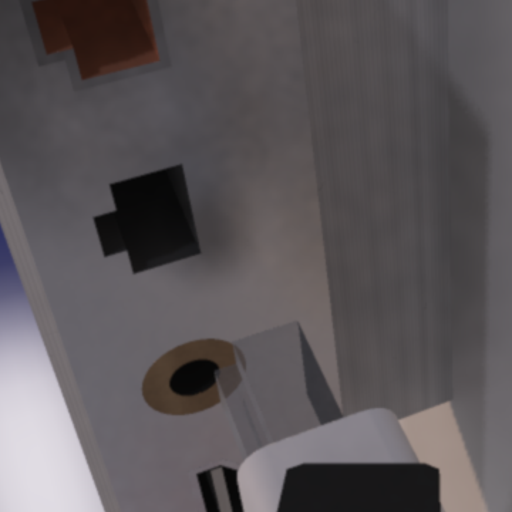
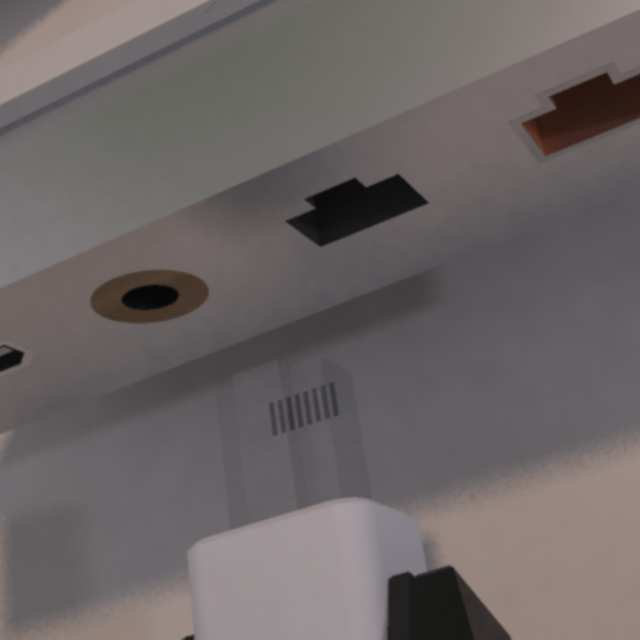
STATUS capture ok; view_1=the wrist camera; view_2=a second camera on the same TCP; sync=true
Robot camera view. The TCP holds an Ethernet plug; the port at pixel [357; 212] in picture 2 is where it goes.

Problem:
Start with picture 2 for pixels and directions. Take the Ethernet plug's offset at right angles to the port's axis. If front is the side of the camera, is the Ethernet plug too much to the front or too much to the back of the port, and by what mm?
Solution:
Too much to the back, 11.6 mm.
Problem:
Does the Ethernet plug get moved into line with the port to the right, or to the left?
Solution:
right
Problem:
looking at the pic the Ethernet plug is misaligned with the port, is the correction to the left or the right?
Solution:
to the right
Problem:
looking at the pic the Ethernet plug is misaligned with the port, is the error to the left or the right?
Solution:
to the left
